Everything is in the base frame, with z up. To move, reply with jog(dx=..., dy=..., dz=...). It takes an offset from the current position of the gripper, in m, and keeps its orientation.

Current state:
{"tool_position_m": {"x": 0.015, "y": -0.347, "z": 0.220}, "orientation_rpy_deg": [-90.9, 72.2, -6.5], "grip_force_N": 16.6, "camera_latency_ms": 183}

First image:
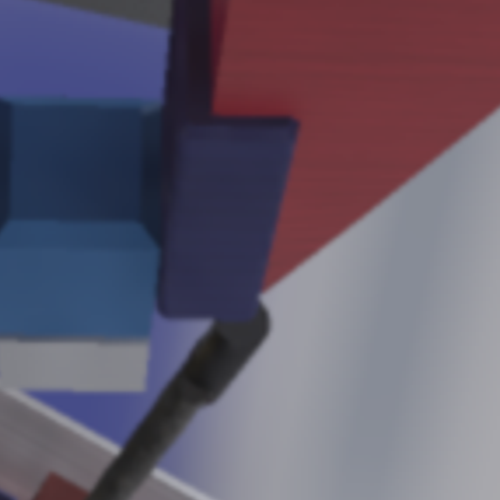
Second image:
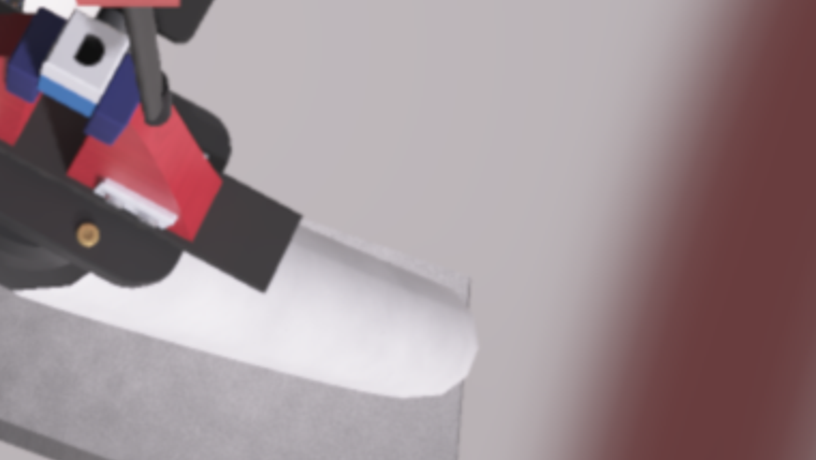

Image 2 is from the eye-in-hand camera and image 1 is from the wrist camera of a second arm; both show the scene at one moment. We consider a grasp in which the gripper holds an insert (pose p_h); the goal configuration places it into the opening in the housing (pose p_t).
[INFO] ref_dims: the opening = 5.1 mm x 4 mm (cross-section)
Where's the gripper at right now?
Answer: {"x": 0.015, "y": -0.347, "z": 0.220}
